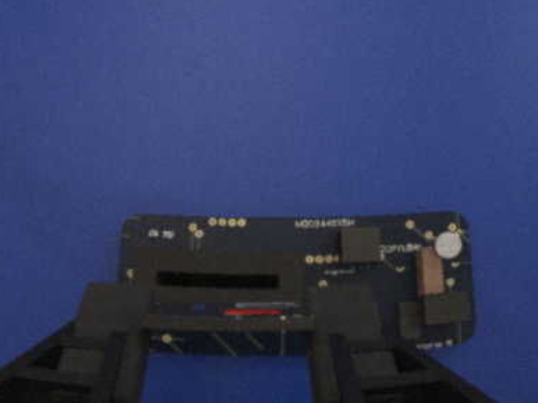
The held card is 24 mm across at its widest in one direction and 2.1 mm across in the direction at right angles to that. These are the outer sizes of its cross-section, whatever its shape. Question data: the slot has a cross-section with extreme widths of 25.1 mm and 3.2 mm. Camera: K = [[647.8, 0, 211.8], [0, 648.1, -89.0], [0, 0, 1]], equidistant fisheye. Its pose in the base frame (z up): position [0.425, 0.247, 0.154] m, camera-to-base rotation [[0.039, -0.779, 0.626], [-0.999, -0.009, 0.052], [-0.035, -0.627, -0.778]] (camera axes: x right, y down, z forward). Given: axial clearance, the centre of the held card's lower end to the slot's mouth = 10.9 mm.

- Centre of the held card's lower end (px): [228, 308]
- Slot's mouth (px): [217, 280]
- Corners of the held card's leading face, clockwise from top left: [163, 301], [293, 302], [293, 313], [163, 311]
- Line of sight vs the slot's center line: 6 degrees
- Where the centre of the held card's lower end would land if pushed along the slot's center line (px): [229, 311]
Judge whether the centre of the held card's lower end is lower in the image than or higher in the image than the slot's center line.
Lower
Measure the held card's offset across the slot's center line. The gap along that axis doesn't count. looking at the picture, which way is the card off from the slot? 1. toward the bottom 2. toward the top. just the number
1
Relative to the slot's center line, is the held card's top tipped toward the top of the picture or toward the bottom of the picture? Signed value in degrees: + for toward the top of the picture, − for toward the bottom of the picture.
-8
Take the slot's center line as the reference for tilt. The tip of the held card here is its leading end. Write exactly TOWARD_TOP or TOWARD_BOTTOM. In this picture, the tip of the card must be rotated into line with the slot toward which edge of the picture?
TOWARD_BOTTOM
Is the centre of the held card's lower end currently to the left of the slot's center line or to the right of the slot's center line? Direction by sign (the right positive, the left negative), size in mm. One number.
2
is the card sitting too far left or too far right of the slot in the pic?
too far right
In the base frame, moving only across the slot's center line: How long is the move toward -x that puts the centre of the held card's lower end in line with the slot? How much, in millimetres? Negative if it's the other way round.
-7
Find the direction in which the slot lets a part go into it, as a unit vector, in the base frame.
[0.00, 0.00, -1.00]
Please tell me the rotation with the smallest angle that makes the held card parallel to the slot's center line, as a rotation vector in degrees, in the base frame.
[-1, 8, 0]
